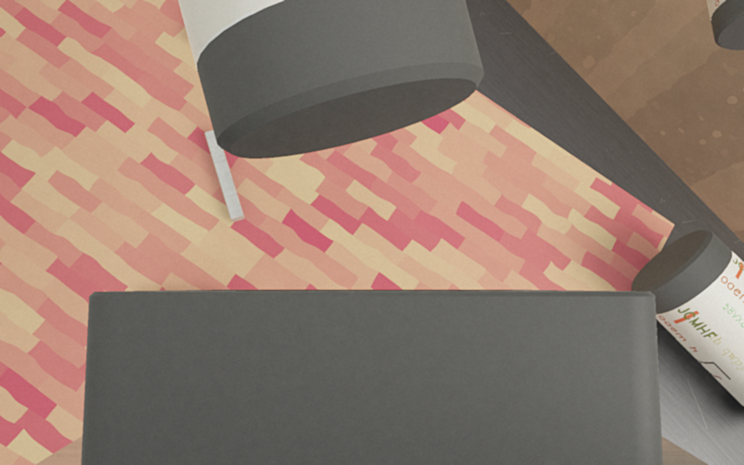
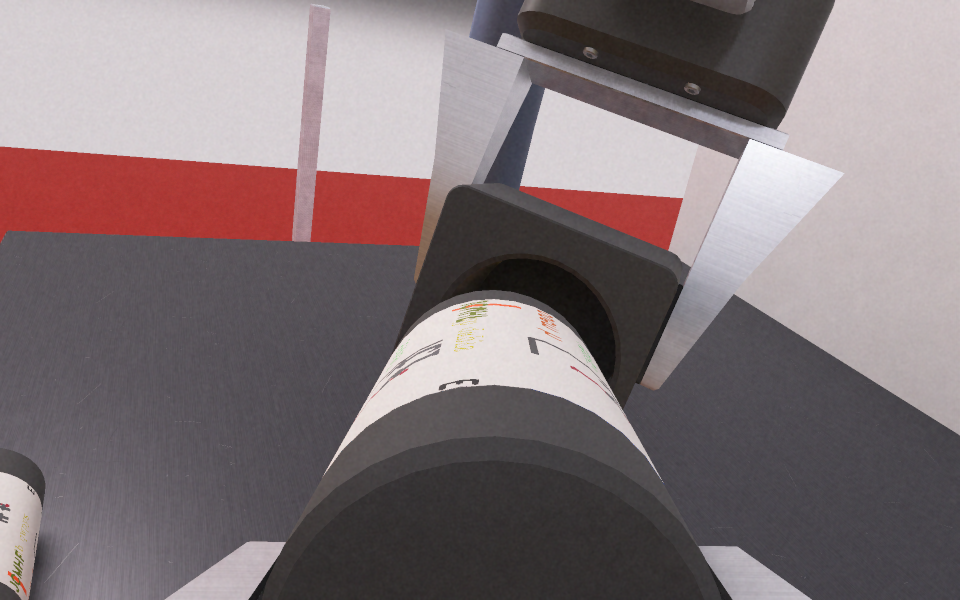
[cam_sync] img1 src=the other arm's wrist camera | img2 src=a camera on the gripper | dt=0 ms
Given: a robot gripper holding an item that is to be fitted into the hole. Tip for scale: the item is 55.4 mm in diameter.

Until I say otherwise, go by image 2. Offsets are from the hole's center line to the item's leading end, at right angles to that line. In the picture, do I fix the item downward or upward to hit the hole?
Fix it upward in the picture.

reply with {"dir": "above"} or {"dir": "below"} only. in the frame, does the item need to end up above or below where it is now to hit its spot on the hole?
{"dir": "above"}

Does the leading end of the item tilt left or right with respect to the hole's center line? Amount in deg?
Left, 16°
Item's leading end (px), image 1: (354, 123)
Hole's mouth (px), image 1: (360, 290)
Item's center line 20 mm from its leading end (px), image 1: (329, 29)
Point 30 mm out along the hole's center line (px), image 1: (360, 139)
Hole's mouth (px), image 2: (521, 350)
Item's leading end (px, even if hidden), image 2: (491, 392)
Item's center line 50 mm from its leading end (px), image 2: (491, 465)
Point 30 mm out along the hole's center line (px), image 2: (495, 376)
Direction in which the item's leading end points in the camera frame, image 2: [0.02, -0.16, 0.99]
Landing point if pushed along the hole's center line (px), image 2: (522, 361)
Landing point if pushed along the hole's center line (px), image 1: (353, 289)

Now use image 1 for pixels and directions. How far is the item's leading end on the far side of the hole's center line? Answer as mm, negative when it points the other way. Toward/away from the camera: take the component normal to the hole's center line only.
3

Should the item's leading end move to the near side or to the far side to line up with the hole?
Near side
